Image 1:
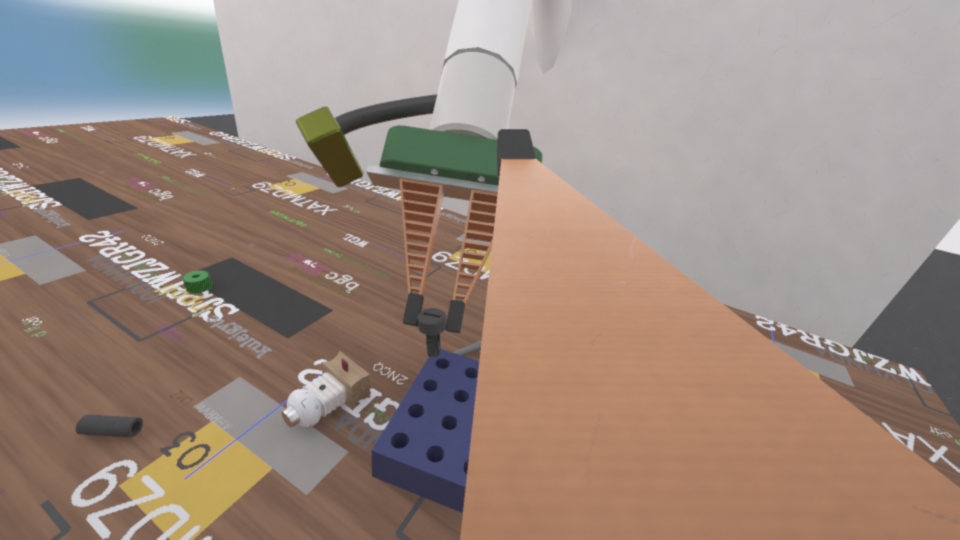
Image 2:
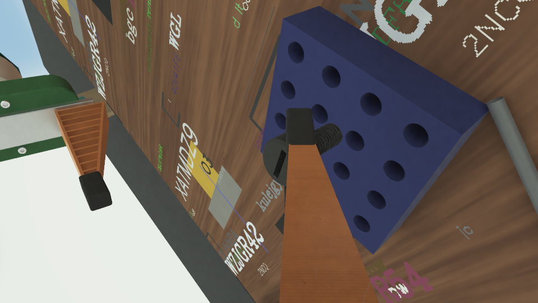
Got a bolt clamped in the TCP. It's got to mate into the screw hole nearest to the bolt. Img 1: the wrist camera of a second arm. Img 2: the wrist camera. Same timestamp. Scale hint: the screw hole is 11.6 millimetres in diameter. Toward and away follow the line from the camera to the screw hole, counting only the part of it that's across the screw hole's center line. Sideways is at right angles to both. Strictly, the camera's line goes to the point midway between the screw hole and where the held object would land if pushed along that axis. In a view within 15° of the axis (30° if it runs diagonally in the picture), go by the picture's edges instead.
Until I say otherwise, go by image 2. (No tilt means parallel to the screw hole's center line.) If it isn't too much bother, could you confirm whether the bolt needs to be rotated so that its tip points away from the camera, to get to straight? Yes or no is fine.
No
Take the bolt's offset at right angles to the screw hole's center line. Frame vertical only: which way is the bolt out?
Toward the bottom
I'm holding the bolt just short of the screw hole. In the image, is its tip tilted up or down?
Down
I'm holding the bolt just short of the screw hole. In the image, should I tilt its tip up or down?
Up
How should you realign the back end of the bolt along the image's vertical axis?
Tilt it down
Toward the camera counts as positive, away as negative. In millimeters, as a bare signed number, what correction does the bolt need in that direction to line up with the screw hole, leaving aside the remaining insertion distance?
-1.4
